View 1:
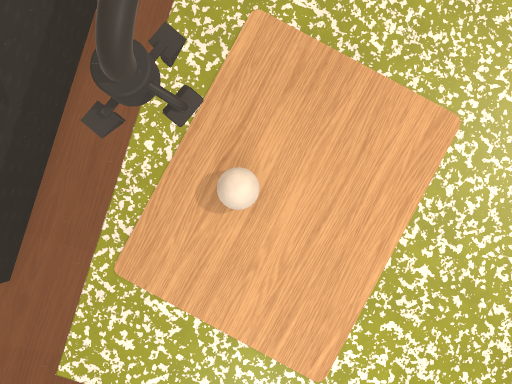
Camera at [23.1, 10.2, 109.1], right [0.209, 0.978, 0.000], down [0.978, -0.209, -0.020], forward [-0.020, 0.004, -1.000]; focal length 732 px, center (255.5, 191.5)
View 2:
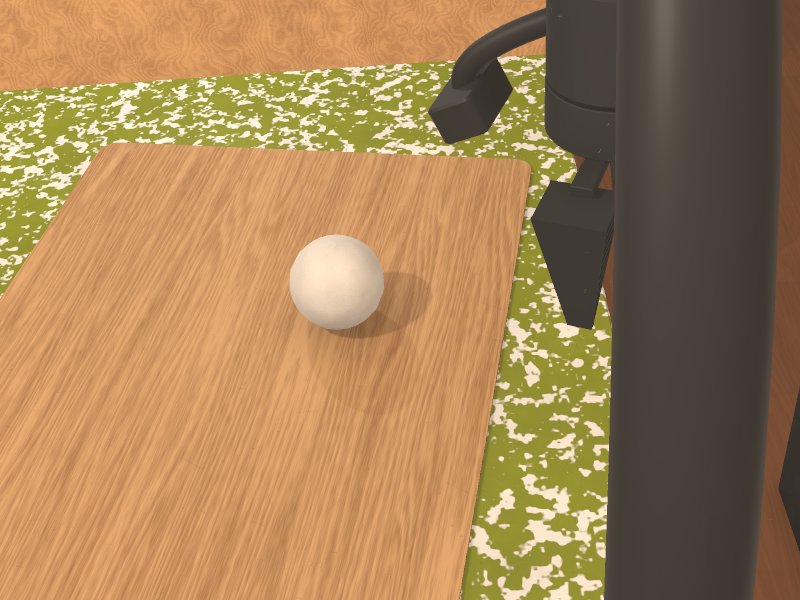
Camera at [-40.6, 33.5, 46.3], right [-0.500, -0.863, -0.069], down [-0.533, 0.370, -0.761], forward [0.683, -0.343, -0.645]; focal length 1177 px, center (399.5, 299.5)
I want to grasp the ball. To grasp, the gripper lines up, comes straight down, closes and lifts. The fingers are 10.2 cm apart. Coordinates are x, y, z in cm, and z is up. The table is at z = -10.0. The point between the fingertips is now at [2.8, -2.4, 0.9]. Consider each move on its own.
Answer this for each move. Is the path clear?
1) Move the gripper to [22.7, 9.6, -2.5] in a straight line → Yes.
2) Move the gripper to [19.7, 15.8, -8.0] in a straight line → No.
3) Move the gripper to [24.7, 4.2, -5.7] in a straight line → No.
